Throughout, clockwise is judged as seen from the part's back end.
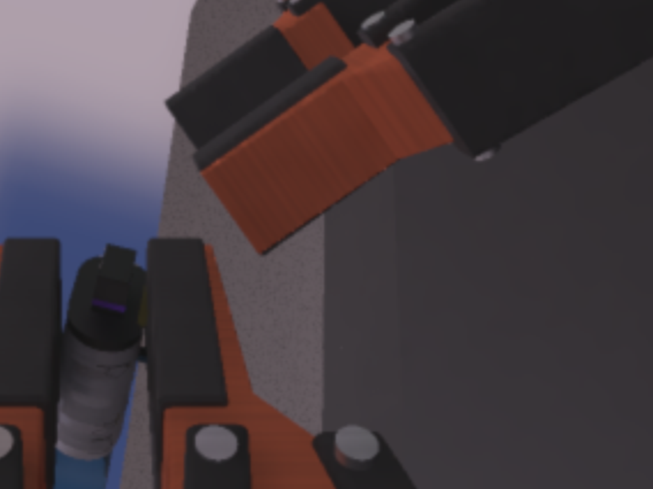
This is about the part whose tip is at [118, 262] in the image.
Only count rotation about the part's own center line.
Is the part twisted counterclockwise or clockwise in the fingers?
Counterclockwise
